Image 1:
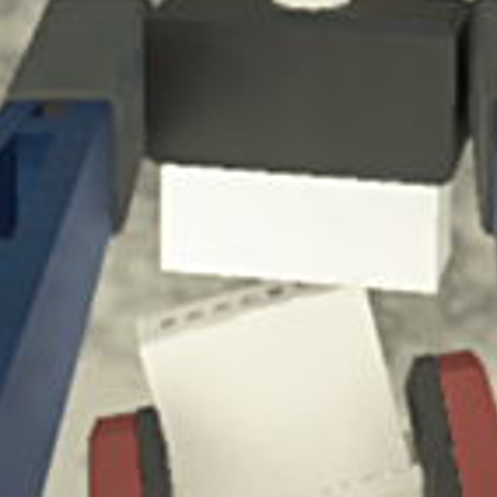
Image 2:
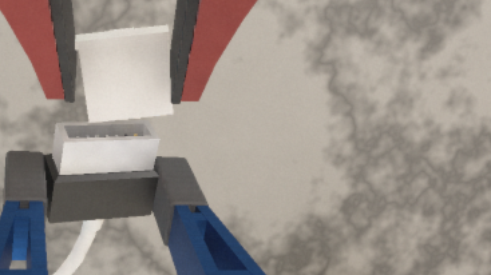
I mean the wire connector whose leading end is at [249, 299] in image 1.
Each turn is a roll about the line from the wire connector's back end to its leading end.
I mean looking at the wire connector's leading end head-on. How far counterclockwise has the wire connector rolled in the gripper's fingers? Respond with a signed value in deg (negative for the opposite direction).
-1
